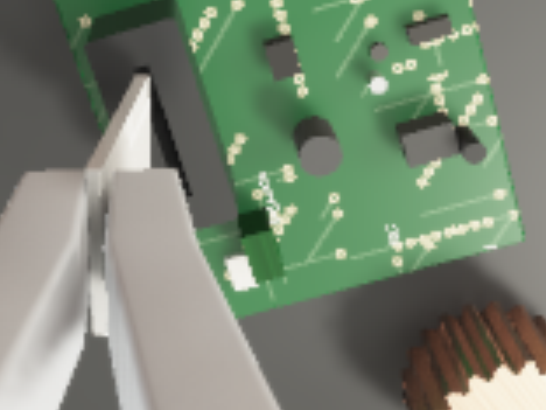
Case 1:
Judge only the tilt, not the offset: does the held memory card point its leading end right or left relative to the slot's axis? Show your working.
Leading end at (144, 143)
30 mm back along its center line: (100, 247)
If it were straight, that would be at (136, 244)
The difference has a component of 35.5 px left
At about 7.75 px/mm, that's 35.5 / 7.75 = 4.6 mm
Its back end leans asin(4.6 / 30) = 9° that way, so its leading end points right
So: Right
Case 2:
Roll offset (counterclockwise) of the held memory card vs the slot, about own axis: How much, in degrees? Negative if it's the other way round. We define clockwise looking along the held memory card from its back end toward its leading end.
-17
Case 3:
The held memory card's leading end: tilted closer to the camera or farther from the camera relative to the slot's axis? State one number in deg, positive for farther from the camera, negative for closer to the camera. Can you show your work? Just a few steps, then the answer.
Leading end at (144, 143)
30 mm back along its center line: (100, 247)
If it were straight, that would be at (136, 244)
The difference has a component of 5.7 px farther from the camera
At about 6.87 px/mm, that's 5.7 / 6.87 = 0.8 mm
Its back end leans asin(0.8 / 30) = 2° that way, so its leading end points closer to the camera
So: -2
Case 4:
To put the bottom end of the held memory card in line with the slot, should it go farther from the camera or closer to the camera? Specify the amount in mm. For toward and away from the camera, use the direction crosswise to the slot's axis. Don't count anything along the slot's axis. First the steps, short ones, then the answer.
Leading end at (144, 143), slot at (163, 133)
Gap along the axis ≈ 2.1 mm
Pushed straight in, it lands at (145, 138)
Its miss has a component of 5.4 px farther from the camera
Scale that way ≈ 5.59 px/mm
Offset = 5.4 / 5.59 = 1.0 mm
So: Closer, 1.0 mm
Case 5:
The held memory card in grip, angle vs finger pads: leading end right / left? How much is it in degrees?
Right, 10 deg
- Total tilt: 9 deg
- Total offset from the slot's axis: 3.2 mm
